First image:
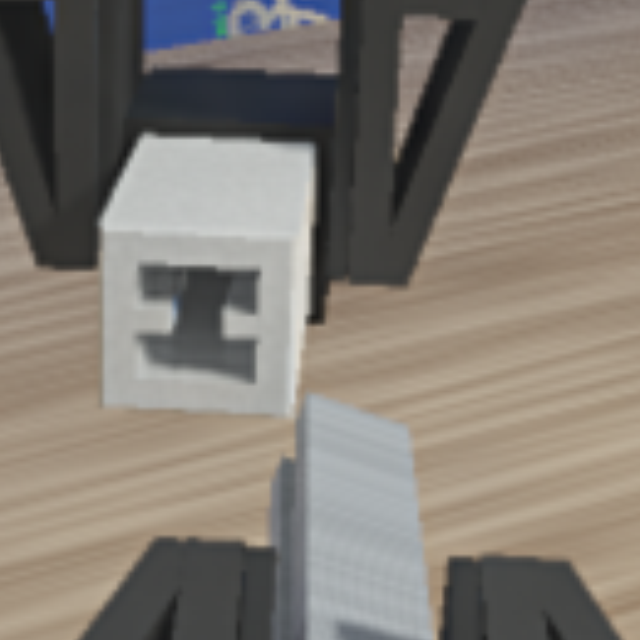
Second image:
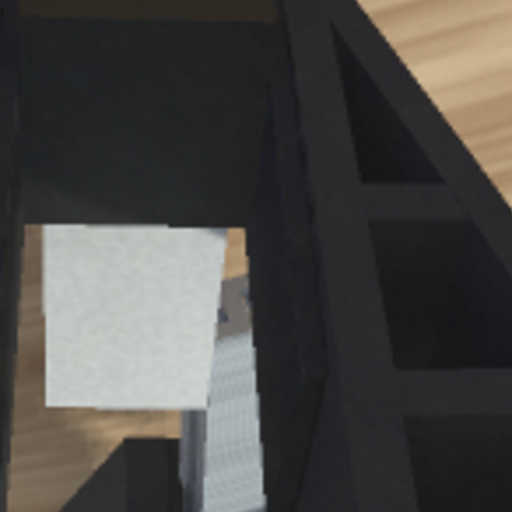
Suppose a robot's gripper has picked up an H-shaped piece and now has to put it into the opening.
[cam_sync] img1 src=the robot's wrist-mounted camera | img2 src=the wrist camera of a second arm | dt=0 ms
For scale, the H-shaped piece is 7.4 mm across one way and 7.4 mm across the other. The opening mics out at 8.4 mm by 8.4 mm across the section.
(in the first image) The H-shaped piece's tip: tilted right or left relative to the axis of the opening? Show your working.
Tip at (339, 453)
20 mm back along its center line: (343, 588)
If it were straight, that would be at (328, 585)
The difference has a component of 15.6 px right
At about 16.63 px/mm, that's 15.6 / 16.63 = 0.9 mm
Its back end leans asin(0.9 / 20) = 3° that way, so its tip points left
Answer: left
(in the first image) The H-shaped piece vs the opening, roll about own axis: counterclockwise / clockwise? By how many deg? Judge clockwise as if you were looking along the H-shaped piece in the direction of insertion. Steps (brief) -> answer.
Across its tip, its midline runs from (288, 436) to (389, 470)
Matched to the opening, that would run from (285, 451) to (392, 456)
So it's rolled about 18° clockwise
Answer: clockwise, 18°
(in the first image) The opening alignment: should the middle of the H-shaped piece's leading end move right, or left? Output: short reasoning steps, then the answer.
Tip at (339, 453), opening at (196, 324)
Gap along the axis ≈ 2.8 mm
Pushed straight in, it lands at (340, 438)
Its miss has a component of 160.9 px right
Scale that way ≈ 14.42 px/mm
Offset = 160.9 / 14.42 = 11.2 mm
Answer: left
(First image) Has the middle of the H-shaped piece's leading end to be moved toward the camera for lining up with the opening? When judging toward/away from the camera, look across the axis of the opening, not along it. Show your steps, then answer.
The first image: tip at (339, 453), opening at (196, 324)
The second image: tip at (234, 305), opening at (125, 349)
Let g be the gap along the axis, d the offset away from the first image's camera, and s the offset to the right in the first image
s ≈ 11.2 mm
In the first image it looks 5.9 mm out along the axis: 0.35 g + 0.93 d - 0.11 s = 5.9
In the second image it looks -4.6 mm out along the axis: 0.64 g - 0.76 d - 0.13 s = -4.6
Solving: g = 2.9 mm, d = 6.6 mm
Answer: yes
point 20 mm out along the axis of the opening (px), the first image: (165, 436)
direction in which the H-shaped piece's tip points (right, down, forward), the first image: [0.00, -0.46, 0.89]
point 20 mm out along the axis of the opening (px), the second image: (118, 477)
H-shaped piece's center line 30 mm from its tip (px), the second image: (222, 483)
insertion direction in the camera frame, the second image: [0.02, -0.79, -0.61]
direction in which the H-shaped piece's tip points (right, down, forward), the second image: [-0.02, -0.79, -0.61]
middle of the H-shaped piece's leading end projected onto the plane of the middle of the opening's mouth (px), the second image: (236, 286)
